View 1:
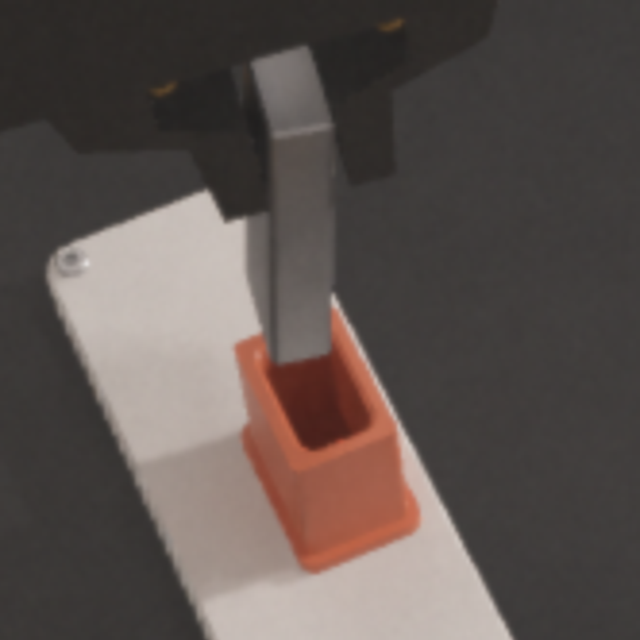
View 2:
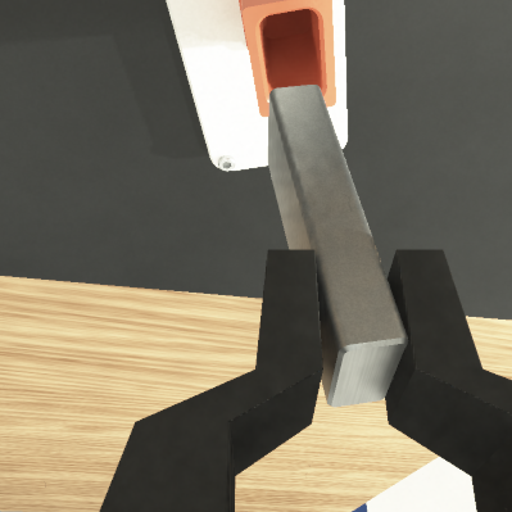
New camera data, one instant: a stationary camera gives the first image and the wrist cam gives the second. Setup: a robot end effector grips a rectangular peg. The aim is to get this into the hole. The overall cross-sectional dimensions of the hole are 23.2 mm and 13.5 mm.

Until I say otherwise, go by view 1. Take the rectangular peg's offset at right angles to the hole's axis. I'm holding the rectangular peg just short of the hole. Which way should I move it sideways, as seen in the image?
Right.
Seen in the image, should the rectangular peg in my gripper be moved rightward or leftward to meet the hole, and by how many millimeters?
Rightward, 2.2 mm
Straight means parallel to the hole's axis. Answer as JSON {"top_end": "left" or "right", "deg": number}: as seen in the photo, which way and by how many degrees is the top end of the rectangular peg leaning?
{"top_end": "right", "deg": 6}
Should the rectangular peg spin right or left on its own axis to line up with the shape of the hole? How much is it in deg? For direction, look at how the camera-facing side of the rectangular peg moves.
right, 9°
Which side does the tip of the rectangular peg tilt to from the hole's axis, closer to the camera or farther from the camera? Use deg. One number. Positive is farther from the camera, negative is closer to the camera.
-1
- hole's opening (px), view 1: (314, 387)
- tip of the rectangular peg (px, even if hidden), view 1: (288, 313)
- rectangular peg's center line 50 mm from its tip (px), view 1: (288, 128)
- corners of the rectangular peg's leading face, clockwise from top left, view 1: (248, 274), (301, 264), (328, 352), (274, 364)
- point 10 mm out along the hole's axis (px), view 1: (309, 356)
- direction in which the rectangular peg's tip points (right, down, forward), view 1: [-0.07, 0.62, 0.78]
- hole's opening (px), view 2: (292, 61)
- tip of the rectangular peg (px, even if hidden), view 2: (292, 126)
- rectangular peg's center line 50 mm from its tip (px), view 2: (348, 316)
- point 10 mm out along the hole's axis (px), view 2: (296, 87)
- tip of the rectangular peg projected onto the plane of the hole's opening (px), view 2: (283, 59)
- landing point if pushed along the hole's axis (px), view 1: (301, 387)
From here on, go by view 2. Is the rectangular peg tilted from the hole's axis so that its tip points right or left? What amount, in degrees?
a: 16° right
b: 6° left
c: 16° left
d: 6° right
b
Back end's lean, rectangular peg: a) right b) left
a
